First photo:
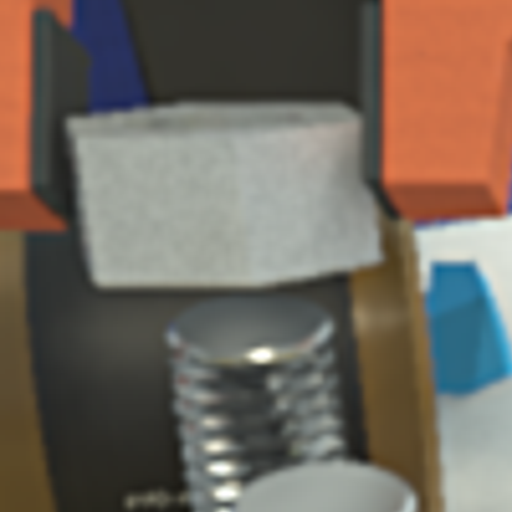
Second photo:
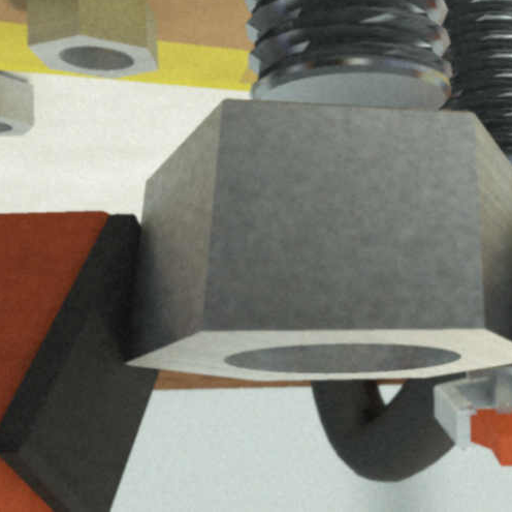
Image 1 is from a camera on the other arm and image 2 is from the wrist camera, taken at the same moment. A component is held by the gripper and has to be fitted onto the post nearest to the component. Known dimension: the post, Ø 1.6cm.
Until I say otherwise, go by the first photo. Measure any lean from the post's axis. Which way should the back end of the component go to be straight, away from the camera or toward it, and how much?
Toward the camera, 13 degrees.

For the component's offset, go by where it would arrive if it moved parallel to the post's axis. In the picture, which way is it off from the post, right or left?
left

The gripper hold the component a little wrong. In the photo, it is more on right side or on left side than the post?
Left side
